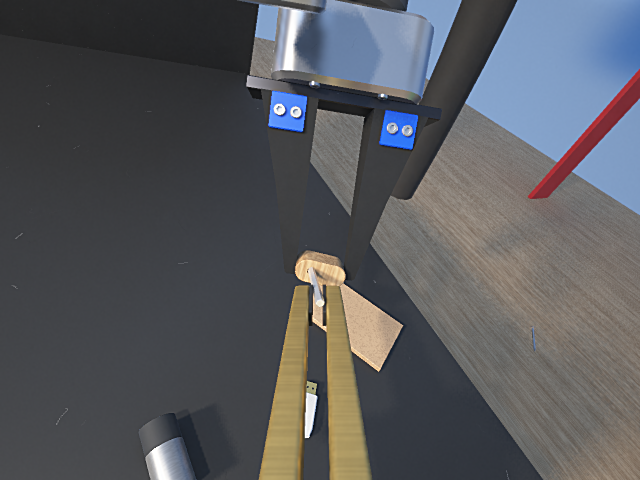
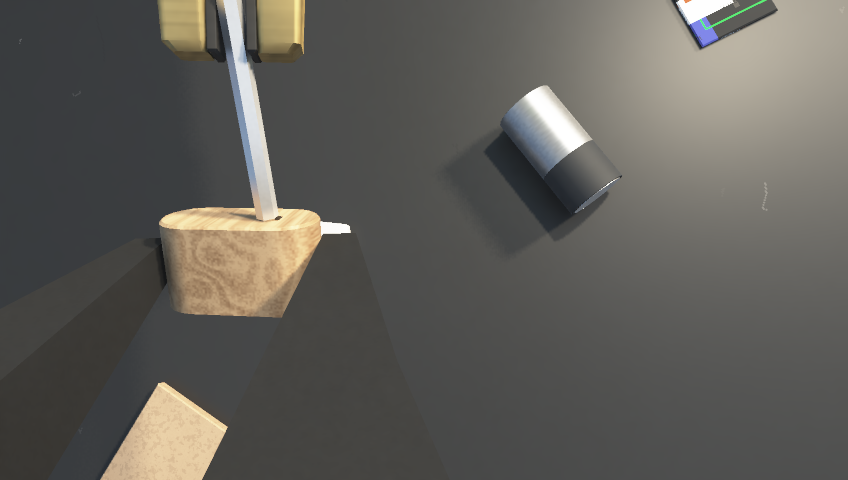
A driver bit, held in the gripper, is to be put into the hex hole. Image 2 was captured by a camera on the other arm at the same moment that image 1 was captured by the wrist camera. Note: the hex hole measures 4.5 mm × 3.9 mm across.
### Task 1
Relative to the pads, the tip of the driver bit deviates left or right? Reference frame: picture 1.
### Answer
left

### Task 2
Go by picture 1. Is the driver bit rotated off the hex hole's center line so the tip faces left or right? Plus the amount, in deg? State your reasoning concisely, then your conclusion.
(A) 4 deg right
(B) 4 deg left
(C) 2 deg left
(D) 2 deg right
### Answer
Tip at [311, 270]
30 mm back along its center line: [317, 291]
If it were straight, that would be at [312, 295]
The difference has a component of 4.9 px right
At about 2.17 px/mm, that's 4.9 / 2.17 = 2.3 mm
Its tail end leans asin(2.3 / 30) = 4° that way, so its tip points left
Answer: B

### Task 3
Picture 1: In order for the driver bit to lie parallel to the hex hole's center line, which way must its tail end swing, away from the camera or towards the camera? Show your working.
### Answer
Tip at [311, 270]
30 mm back along its center line: [317, 291]
If it were straight, that would be at [312, 295]
The difference has a component of 3.8 px towards the camera
At about 1.96 px/mm, that's 3.8 / 1.96 = 1.9 mm
Its tail end leans asin(1.9 / 30) = 4° that way, so its tip points away from the camera
Answer: away

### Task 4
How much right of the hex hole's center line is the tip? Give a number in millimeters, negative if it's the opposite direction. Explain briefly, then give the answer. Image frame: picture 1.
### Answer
Tip at [311, 270], hex hole at [310, 271]
Gap along the axis ≈ 0.2 mm
Pushed straight in, it lands at [311, 269]
Its miss has a component of 0.5 px right
Scale that way ≈ 1.81 px/mm
Offset = 0.5 / 1.81 = 0.3 mm
Answer: 0.3

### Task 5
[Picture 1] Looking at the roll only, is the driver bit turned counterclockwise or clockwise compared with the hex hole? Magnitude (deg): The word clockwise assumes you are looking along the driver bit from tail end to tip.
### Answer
Can't tell exactly from this view: probably between 31 deg clockwise and 6 deg counterclockwise. A closer look or another angle would help.

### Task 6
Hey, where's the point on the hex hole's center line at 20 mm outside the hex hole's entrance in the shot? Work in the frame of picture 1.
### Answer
[311, 287]

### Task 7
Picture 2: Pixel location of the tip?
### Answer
[267, 218]

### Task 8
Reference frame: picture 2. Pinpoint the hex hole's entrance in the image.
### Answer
[270, 218]

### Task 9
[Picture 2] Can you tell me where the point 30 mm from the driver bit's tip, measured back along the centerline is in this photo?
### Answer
[235, 37]

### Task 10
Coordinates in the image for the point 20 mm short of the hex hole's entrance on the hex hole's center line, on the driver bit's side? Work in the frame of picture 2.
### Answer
[259, 101]

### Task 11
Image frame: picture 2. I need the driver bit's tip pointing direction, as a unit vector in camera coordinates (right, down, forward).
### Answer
[0.08, 0.93, 0.37]

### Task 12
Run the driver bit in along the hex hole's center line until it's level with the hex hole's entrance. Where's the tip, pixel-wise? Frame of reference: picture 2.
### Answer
[268, 219]
